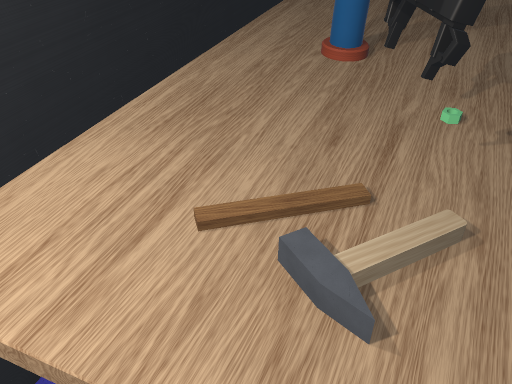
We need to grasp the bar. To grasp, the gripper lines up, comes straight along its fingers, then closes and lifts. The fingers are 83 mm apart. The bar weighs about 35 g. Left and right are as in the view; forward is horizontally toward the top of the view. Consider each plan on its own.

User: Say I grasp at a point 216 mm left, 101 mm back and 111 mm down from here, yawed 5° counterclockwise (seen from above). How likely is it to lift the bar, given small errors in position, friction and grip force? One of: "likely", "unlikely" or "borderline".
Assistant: unlikely

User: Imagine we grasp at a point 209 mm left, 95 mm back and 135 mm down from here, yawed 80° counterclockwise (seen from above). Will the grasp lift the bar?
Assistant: No

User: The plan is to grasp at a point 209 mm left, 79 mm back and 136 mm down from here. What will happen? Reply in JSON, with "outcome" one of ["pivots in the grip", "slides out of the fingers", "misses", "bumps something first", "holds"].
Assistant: {"outcome": "holds"}

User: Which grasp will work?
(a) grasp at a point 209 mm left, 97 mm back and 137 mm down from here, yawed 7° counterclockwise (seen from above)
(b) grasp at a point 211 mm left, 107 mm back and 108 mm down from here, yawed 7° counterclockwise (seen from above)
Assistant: (a)

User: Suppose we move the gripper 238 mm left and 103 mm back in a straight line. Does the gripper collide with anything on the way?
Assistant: No.

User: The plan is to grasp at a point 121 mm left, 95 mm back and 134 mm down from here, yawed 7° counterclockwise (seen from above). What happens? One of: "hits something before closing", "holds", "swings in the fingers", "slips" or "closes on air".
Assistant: hits something before closing

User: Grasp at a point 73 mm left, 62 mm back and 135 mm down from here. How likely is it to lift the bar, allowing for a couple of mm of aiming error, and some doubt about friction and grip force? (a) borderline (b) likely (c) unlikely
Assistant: b

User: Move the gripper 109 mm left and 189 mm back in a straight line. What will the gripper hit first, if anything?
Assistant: Nothing

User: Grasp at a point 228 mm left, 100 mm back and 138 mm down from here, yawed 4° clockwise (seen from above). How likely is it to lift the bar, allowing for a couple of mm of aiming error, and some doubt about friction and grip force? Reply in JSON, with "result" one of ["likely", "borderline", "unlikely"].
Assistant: {"result": "borderline"}
